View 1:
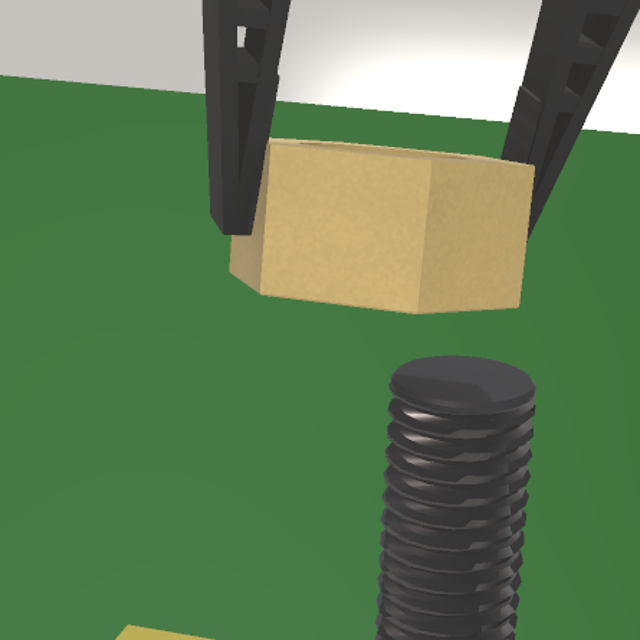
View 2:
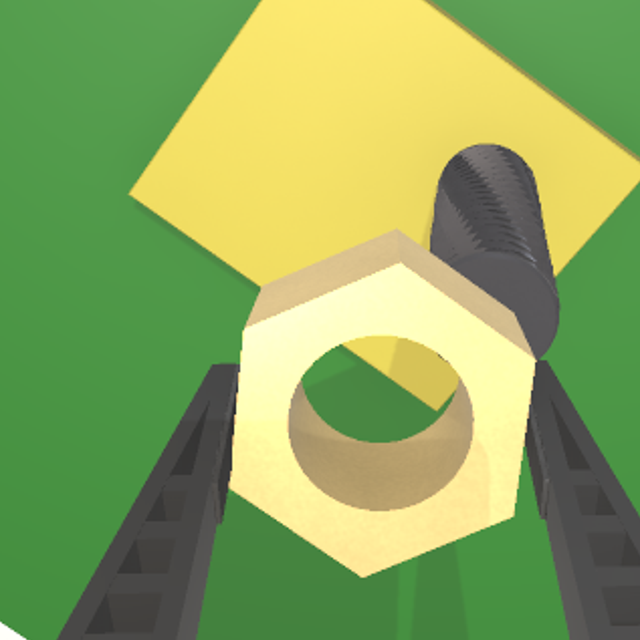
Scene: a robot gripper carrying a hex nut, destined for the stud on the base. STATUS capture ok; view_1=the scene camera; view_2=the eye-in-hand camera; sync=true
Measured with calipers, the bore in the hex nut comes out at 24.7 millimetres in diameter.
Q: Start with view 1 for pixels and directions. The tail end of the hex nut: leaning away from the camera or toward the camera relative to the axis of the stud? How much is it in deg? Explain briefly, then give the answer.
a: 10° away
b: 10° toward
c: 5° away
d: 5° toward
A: If it were straight, the hex nut would be seen about 73° from end-on
It's seen about 83° from end-on
Its tail end leans 83 - 73 = 10° away from the camera, so its leading end points toward the camera
So: a

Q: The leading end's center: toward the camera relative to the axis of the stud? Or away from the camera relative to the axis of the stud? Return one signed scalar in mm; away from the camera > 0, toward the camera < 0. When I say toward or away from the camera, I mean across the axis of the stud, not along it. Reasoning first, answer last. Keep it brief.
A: View 1: leading end at [370, 290], stud at [463, 378]
View 2: leading end at [380, 367], stud at [490, 317]
Let g be the gap along the axis, d the offset away from view 1's camera, and s the offset to the right in view 1
s ≈ -14.9 mm
In view 1 it looks 12.0 mm out along the axis: 0.94 g + 0.34 d + 0.01 s = 12.0
In view 2 it looks 7.4 mm out along the axis: 0.43 g - 0.8 d + 0.42 s = 7.4
Solving: g = 16.0 mm, d = -8.5 mm
So: -8.5

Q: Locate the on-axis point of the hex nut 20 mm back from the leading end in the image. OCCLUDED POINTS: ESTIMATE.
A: [383, 153]

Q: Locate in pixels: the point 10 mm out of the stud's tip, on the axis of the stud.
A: [467, 317]

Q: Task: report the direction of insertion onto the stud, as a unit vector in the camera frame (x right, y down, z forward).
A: [-0.04, 0.92, 0.38]

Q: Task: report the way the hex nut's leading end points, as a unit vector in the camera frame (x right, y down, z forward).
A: [-0.09, 0.97, 0.23]

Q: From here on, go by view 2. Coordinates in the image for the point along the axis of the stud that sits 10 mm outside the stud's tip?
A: [491, 345]

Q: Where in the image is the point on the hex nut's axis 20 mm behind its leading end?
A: [380, 423]

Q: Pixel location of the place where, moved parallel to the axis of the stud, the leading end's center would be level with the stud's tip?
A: [389, 321]

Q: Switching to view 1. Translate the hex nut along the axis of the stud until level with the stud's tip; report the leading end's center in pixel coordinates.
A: [366, 391]

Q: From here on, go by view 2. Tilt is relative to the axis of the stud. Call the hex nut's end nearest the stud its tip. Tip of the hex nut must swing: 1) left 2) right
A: 2

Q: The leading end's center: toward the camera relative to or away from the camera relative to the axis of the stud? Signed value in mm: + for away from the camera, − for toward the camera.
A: 2.6
